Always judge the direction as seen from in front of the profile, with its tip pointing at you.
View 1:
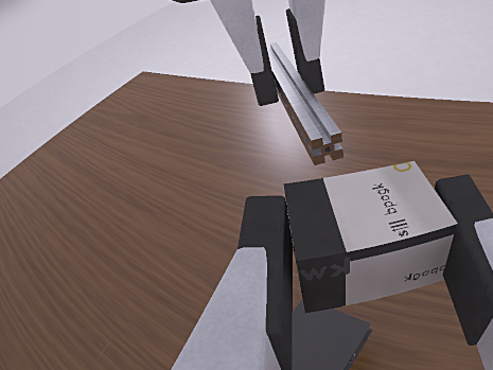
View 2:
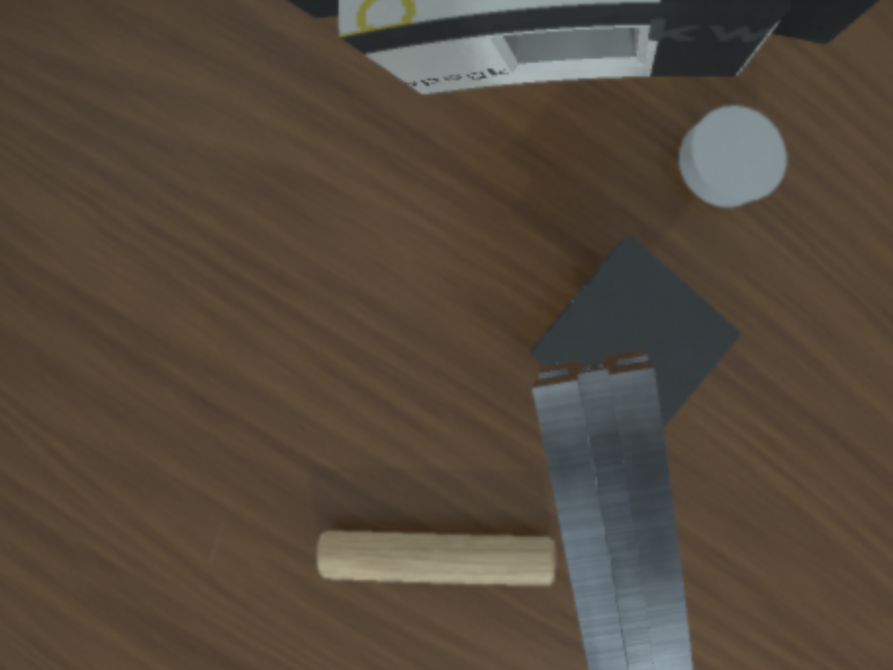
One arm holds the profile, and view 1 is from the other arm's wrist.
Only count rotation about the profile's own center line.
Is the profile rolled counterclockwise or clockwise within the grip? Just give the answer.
Clockwise
